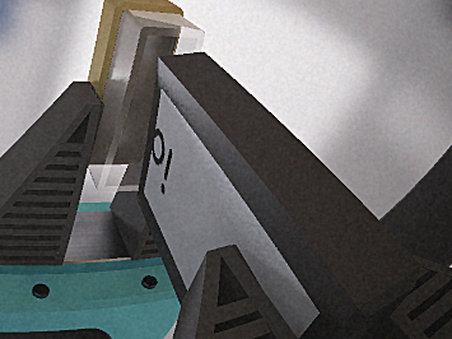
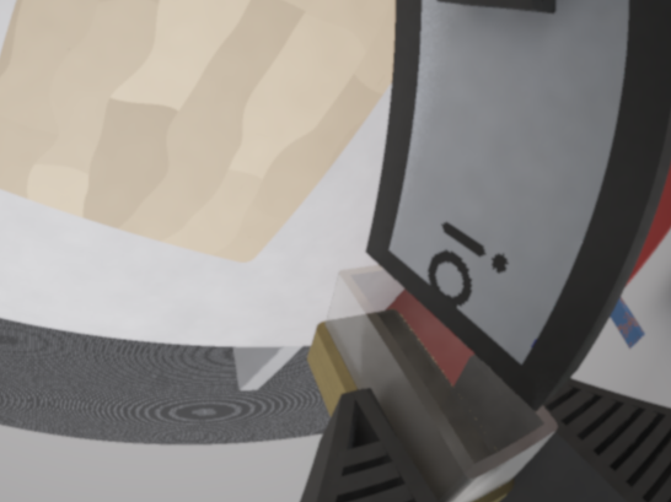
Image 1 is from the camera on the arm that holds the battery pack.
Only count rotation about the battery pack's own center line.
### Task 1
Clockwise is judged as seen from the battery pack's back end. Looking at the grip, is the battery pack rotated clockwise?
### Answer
No

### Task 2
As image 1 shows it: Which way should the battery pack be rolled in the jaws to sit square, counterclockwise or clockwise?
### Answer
Clockwise

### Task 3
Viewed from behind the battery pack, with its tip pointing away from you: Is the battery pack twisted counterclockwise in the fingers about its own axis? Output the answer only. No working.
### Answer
Yes
